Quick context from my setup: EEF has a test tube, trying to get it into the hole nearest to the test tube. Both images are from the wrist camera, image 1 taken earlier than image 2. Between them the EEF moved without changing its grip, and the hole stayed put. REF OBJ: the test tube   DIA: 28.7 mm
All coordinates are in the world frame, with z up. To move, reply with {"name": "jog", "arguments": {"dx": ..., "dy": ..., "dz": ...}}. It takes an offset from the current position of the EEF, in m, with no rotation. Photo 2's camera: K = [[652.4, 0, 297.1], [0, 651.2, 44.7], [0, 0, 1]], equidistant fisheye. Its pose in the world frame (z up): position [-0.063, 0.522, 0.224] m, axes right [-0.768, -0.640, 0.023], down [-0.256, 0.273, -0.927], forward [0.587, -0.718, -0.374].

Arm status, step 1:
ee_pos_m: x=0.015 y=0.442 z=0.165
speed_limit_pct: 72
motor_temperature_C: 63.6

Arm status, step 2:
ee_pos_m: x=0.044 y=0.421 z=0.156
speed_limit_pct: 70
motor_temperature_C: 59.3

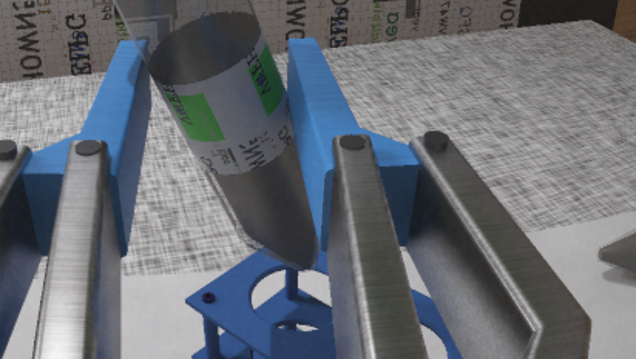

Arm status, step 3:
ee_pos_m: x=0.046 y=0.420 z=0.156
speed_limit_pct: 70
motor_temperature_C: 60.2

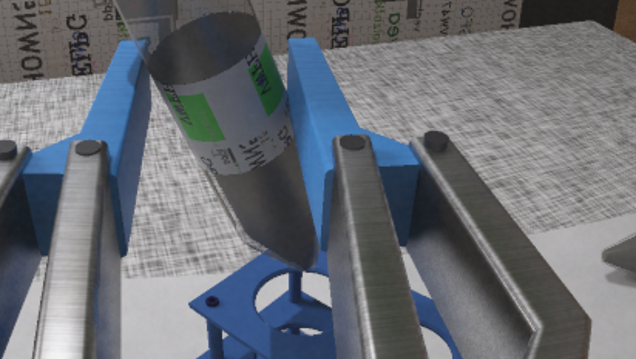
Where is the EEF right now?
x=0.046 y=0.420 z=0.156
